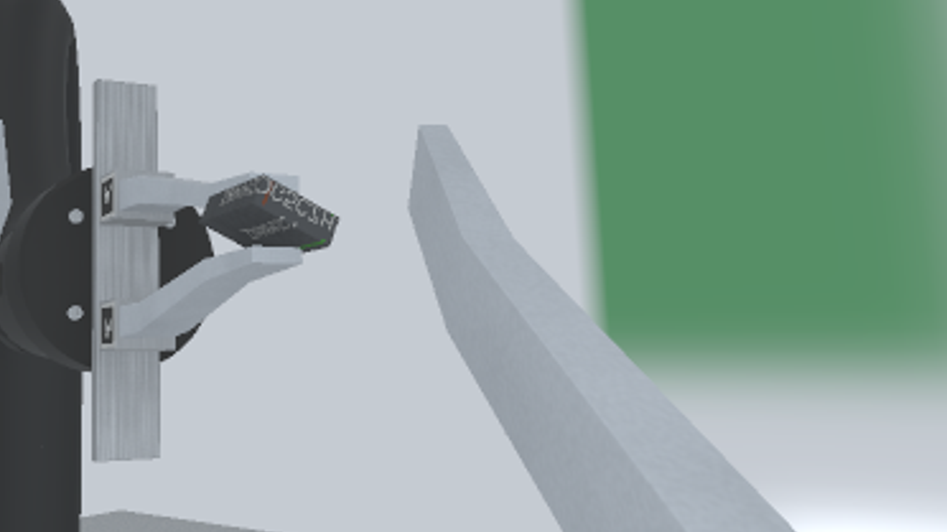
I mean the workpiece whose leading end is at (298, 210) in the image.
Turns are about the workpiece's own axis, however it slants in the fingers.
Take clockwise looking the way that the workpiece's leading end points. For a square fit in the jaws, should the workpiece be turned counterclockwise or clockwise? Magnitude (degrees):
Clockwise, 25°

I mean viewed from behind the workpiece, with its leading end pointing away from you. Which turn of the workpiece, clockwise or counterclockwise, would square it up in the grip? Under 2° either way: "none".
Clockwise

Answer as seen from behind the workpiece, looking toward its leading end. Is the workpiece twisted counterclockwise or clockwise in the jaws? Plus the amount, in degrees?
Counterclockwise, 25°

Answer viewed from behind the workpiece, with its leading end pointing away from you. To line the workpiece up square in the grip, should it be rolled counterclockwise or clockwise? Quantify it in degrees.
Clockwise, 25°
